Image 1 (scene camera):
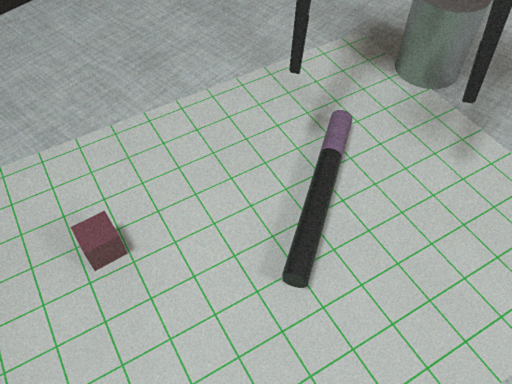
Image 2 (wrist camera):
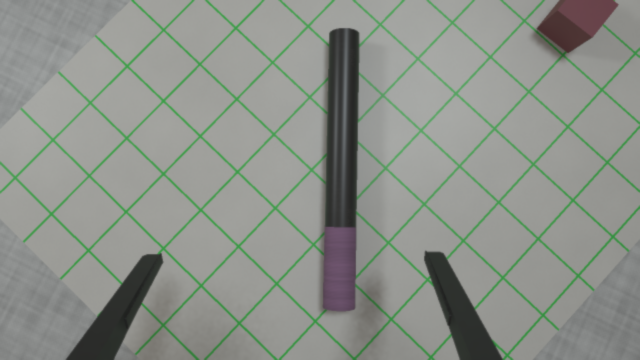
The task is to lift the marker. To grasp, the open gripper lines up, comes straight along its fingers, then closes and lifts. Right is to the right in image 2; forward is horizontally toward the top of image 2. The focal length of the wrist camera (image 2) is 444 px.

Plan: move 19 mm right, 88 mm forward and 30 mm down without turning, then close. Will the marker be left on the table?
Yes.

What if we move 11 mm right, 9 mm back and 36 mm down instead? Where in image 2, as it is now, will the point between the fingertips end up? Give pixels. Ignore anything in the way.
[322, 268]

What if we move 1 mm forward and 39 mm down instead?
[298, 246]

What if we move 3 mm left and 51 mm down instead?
[292, 246]

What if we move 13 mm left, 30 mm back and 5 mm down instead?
[258, 336]

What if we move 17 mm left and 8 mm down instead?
[251, 254]

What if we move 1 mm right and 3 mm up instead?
[296, 257]

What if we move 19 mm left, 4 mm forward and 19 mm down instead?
[249, 242]
